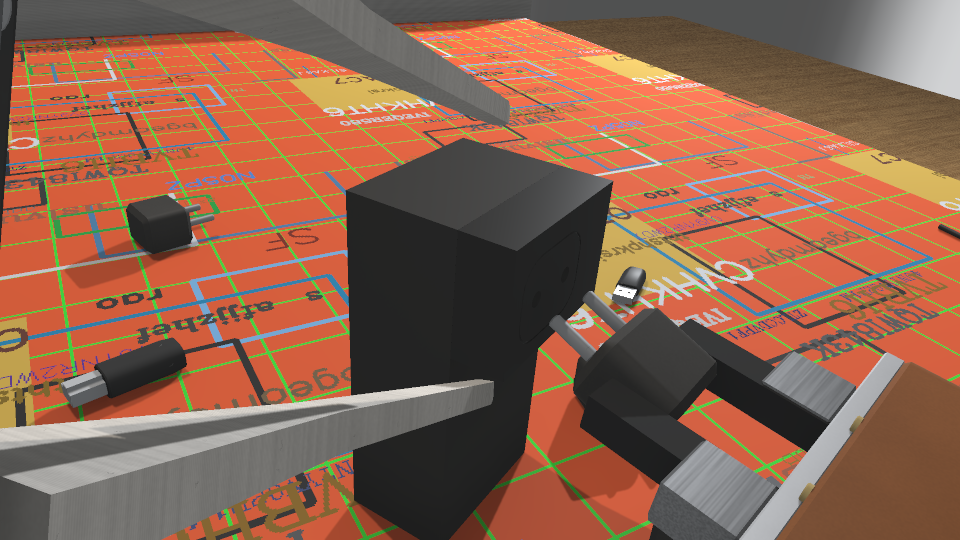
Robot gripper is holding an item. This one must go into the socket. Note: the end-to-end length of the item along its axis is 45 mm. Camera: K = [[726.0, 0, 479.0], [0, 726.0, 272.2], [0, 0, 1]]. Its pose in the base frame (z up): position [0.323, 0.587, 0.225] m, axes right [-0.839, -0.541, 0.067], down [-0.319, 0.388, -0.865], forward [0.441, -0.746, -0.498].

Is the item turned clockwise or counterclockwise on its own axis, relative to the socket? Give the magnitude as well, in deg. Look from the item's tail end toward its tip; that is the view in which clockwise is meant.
counterclockwise, 1.1 degrees

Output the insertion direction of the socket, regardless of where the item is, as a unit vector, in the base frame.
[1.00, 0.00, 0.00]

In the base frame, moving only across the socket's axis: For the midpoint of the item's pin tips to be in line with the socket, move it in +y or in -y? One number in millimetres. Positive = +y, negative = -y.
-1.6

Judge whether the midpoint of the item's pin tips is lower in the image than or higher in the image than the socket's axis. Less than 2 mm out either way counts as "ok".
lower

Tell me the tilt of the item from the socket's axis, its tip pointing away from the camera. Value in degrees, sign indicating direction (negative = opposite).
-9.2

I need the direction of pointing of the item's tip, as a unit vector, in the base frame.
[0.91, -0.09, 0.40]

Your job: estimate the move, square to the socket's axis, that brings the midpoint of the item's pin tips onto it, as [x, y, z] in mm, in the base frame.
[0.0, -1.6, 3.3]

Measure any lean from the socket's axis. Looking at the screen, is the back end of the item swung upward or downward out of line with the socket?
downward

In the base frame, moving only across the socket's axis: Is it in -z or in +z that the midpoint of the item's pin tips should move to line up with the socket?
+z

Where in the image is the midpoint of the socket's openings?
(551, 286)

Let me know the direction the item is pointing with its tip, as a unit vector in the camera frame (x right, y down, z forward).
[-0.69, -0.67, 0.27]

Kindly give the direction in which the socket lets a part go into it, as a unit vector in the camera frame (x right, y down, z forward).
[-0.84, -0.32, 0.44]

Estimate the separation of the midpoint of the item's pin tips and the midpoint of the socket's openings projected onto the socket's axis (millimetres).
7.8 mm

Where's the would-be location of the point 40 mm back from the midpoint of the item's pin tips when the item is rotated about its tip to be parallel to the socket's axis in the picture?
(696, 354)

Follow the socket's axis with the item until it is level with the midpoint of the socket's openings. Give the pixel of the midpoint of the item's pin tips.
(547, 297)
